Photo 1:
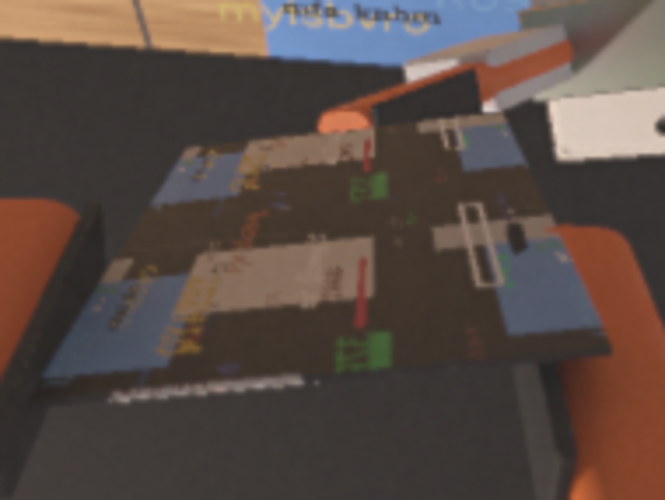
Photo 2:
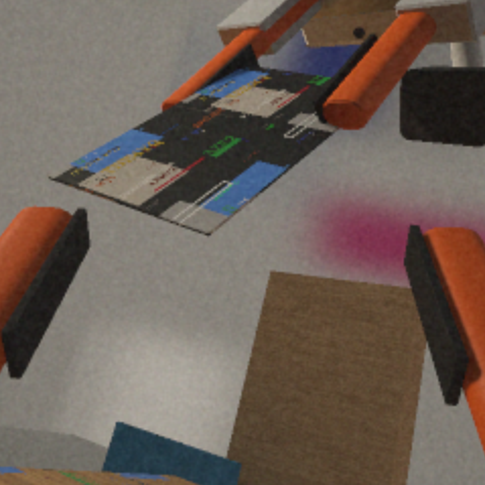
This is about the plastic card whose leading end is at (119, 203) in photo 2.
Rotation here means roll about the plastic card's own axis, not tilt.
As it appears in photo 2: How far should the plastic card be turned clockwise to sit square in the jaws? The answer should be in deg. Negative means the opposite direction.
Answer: -10

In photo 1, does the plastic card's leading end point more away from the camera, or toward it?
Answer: Away

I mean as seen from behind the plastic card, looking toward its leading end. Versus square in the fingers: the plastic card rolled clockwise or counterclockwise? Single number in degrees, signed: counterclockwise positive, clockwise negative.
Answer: 10
